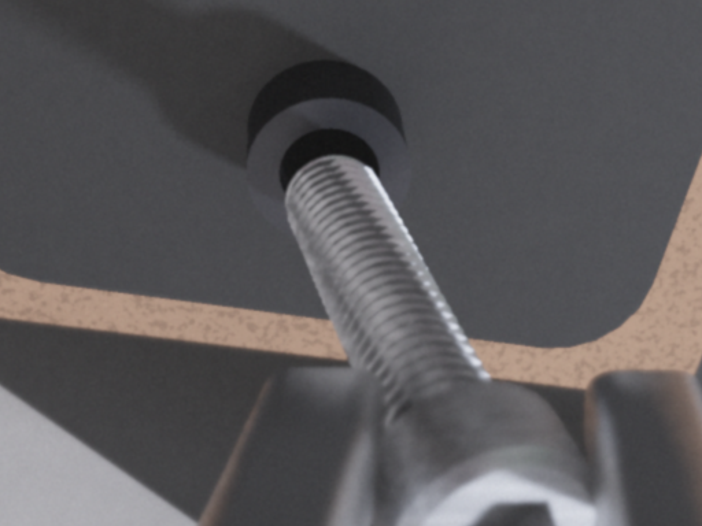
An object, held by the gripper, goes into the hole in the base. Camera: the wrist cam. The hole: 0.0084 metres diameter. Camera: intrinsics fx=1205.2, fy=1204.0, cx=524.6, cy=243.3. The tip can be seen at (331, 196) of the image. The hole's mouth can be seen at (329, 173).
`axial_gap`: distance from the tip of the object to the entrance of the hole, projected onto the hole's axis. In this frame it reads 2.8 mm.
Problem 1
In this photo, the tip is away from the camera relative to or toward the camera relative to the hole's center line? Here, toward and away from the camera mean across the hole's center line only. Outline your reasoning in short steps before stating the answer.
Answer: Tip at (331, 196), hole at (329, 173)
Gap along the axis ≈ 2.8 mm
Pushed straight in, it lands at (329, 181)
Its miss has a component of 7.2 px away from the camera
Scale that way ≈ 10.61 px/mm
Offset = 7.2 / 10.61 = 0.7 mm
Answer: Away
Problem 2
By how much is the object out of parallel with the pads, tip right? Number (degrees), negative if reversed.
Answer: -19
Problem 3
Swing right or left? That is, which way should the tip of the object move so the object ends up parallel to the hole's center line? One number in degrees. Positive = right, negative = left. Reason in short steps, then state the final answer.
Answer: Tip at (331, 196)
30 mm back along its center line: (437, 412)
If it were straight, that would be at (353, 422)
The difference has a component of 85.8 px right
At about 16.26 px/mm, that's 85.8 / 16.26 = 5.3 mm
Its tail end leans asin(5.3 / 30) = 10° that way, so its tip points left
Answer: 10
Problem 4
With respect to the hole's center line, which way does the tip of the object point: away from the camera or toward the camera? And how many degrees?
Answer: Toward, 1°
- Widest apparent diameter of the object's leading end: 94 px
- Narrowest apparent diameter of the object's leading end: 80 px
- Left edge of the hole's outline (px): (279, 178)
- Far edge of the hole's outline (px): (334, 217)
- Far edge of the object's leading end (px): (335, 236)
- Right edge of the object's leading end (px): (376, 188)
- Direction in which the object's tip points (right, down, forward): [-0.35, -0.48, 0.80]
